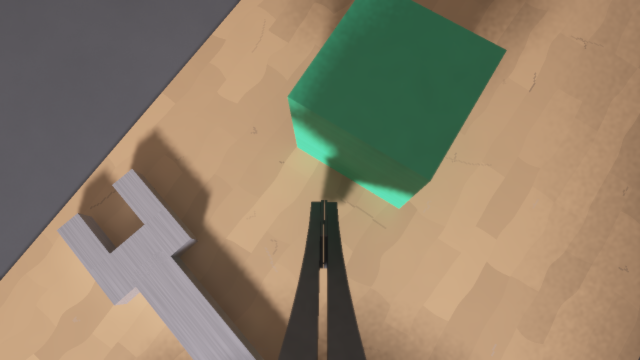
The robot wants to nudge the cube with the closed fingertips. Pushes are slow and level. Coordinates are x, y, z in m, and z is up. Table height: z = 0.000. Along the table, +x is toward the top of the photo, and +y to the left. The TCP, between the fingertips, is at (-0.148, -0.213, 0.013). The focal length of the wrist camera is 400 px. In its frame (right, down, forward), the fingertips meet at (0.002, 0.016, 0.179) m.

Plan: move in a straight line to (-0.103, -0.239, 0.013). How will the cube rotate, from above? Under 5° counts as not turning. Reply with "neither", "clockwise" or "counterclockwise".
neither
